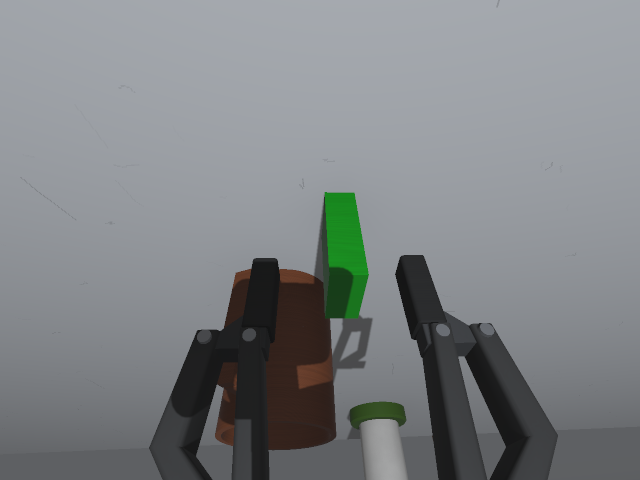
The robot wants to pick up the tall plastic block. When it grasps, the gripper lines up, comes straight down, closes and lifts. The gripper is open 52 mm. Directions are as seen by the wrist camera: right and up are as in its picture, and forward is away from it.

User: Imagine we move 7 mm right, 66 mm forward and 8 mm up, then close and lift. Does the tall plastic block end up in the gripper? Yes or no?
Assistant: Yes
